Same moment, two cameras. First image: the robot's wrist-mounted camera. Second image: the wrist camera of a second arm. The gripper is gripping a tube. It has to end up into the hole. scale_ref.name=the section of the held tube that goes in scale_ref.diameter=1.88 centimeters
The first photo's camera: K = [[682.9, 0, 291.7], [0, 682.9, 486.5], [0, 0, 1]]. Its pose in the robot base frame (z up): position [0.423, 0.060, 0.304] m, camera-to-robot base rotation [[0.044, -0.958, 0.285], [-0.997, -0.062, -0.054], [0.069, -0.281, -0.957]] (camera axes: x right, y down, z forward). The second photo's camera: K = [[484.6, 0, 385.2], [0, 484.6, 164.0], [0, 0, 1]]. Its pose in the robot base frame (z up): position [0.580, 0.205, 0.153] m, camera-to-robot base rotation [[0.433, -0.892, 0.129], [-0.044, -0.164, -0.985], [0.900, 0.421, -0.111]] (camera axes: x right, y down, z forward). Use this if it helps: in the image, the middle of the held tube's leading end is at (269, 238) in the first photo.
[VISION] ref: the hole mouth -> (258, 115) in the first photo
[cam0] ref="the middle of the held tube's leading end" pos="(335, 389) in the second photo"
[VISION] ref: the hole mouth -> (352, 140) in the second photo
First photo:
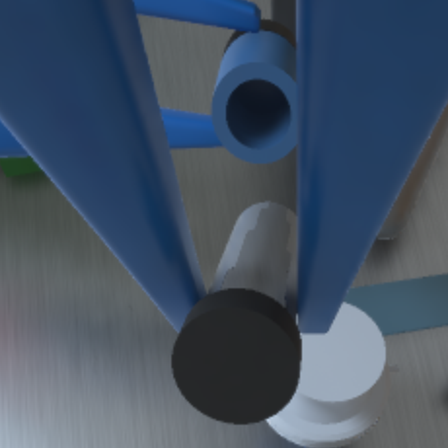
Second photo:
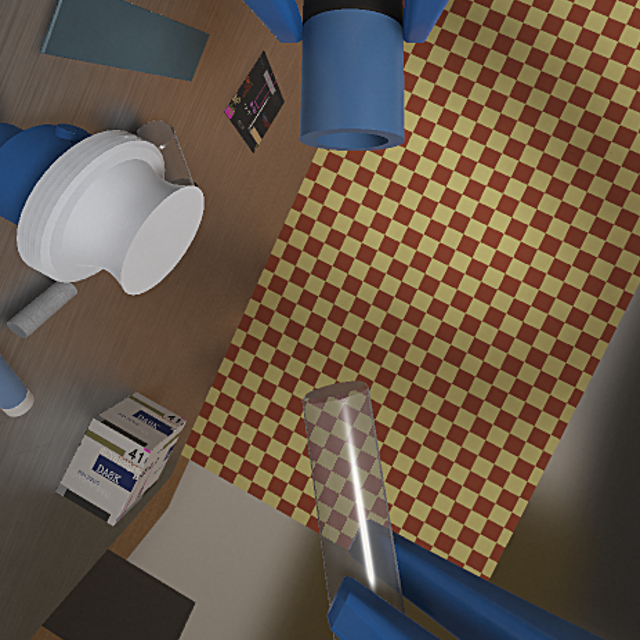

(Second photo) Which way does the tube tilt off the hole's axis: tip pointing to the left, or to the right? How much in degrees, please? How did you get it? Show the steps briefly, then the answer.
Tip at (335, 389)
30 mm back along its center line: (352, 508)
If it were straight, that would be at (333, 506)
The difference has a component of 19.2 px to the right
At about 3.72 px/mm, that's 19.2 / 3.72 = 5.2 mm
Its rear end leans asin(5.2 / 30) = 10° that way, so its tip points to the left
=> Left, 10 degrees
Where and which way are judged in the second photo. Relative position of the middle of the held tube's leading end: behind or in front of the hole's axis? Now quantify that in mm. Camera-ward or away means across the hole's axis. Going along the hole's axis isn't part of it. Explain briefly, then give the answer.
The second photo: tip at (335, 389), hole at (352, 140)
The first photo: tip at (269, 238), hole at (258, 115)
Let g be the gap along the axis, d the offset away from the second photo's camera, and s the offset to the right in the second photo
s ≈ -4.2 mm
In the second photo it looks 70.0 mm out along the axis: 0.98 g + 0.21 d = 70.0
In the first photo it looks 6.4 mm across the axis (right is positive): 1.0 d + 0.05 s = 6.4
Solving: g = 70.0 mm, d = 6.6 mm
=> Behind, 6.6 mm
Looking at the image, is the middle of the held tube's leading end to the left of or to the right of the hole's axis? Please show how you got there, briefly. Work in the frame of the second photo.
Tip at (335, 389), hole at (352, 140)
Gap along the axis ≈ 70.2 mm
Pushed straight in, it lands at (338, 145)
Its miss has a component of 14.1 px to the left
Scale that way ≈ 3.35 px/mm
Offset = 14.1 / 3.35 = 4.2 mm
=> Left
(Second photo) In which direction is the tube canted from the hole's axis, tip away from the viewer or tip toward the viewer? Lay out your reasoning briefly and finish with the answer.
If it were straight, the tube would be seen about 105° from end-on
It's seen about 100° from end-on
Its rear end leans 105 - 100 = 5° toward the viewer, so its tip points away from the viewer
=> Away
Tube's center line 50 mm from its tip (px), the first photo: (249, 315)
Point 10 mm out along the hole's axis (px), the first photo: (257, 127)
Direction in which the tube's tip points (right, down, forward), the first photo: [0.05, -0.60, 0.80]
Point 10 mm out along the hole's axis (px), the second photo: (352, 174)
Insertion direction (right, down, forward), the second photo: [0.00, -0.99, 0.16]
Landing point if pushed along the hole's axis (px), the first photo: (276, 133)
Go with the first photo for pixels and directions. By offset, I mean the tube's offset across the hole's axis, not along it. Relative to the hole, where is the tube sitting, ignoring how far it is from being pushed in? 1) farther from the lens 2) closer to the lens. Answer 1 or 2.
1
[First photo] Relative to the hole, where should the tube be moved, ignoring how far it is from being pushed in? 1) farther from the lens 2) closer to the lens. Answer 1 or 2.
2
